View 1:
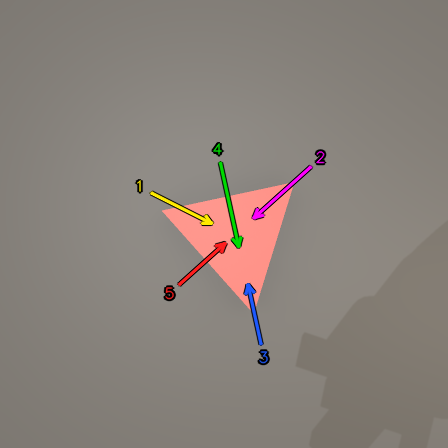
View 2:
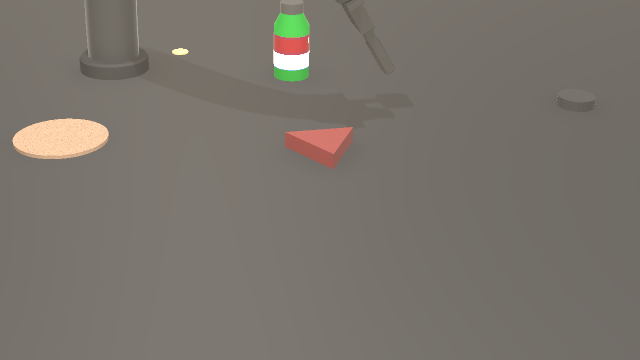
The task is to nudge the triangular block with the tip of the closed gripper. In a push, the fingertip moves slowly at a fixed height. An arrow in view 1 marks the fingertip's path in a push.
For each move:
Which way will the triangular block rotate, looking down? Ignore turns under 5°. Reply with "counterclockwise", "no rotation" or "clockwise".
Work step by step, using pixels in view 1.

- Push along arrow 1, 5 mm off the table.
Center of mass: (236, 235)
Path: (151, 193) to (211, 223)
The line of the push goes through the center of mass.
The fingertip meets that side 51° from head-on, so it slides along it, and the force ends up right of the center of mass.
That turns it counterclockwise.
Answer: counterclockwise
